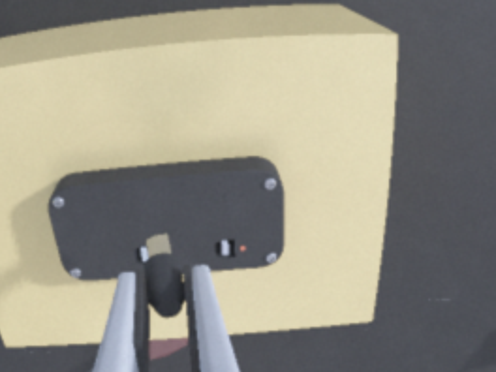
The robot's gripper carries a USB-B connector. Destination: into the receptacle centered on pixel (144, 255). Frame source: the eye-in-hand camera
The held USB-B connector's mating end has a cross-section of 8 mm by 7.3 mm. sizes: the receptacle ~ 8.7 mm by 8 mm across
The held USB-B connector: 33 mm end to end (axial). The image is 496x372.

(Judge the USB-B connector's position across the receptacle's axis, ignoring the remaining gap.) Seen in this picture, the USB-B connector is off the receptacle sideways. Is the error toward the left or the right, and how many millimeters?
Toward the right, 4 mm
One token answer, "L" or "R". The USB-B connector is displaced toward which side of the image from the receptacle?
R
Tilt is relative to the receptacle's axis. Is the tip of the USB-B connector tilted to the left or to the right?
The tip is tilted to the left.
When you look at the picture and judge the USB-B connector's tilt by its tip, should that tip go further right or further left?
The tip should go further right.
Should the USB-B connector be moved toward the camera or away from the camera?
away from the camera
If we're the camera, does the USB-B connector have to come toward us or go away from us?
away from us
